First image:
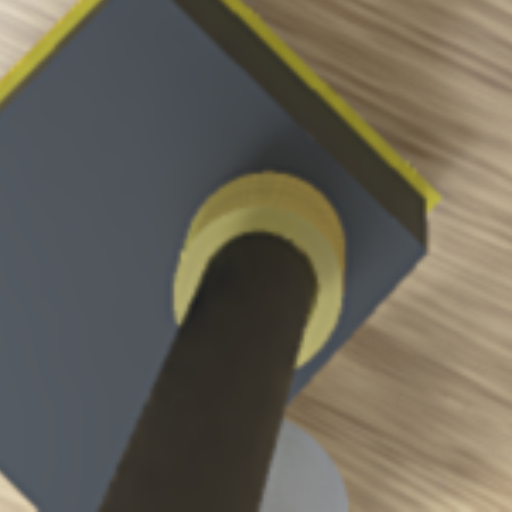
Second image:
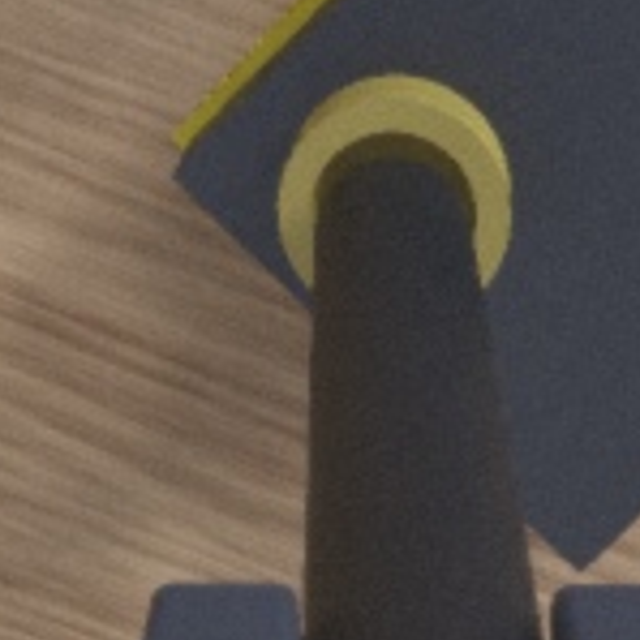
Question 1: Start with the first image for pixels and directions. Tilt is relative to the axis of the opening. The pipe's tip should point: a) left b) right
a

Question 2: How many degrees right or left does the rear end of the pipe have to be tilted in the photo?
4° right.

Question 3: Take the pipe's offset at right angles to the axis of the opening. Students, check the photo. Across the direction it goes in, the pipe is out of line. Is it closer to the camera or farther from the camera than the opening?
Closer

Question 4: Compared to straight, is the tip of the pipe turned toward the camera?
No

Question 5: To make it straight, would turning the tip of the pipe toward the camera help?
Yes
